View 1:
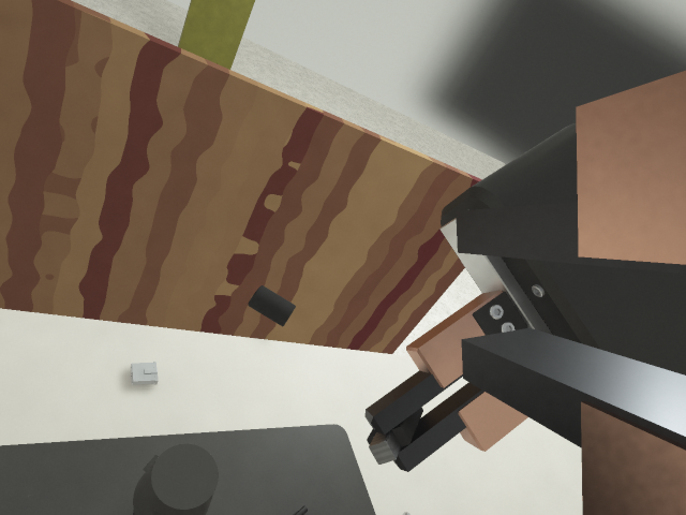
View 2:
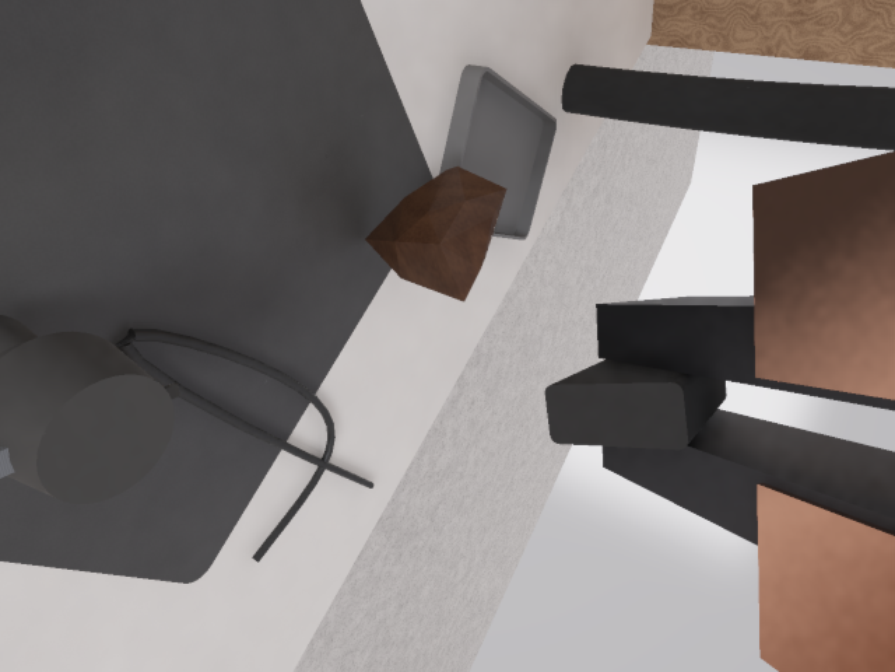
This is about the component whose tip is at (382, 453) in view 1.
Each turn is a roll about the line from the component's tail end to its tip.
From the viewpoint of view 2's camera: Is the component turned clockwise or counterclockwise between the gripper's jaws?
counterclockwise
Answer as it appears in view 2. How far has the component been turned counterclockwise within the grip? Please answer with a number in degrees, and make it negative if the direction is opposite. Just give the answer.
+4
